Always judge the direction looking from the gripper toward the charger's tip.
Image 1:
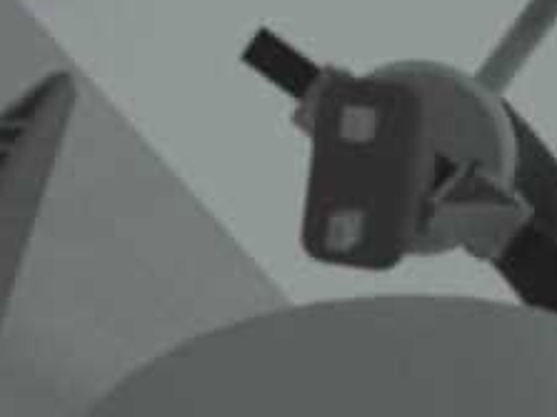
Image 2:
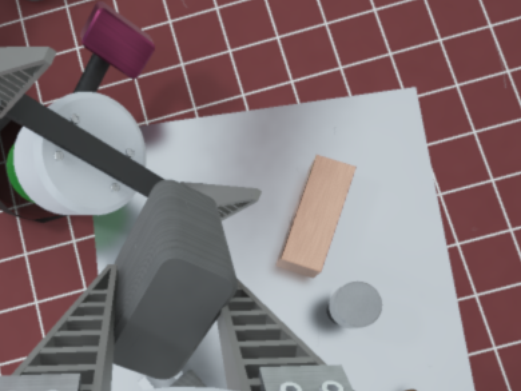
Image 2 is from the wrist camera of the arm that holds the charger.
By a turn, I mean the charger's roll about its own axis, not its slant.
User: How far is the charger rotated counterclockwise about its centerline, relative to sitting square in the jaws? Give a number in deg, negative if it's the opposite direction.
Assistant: -28
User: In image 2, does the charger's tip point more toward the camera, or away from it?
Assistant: away
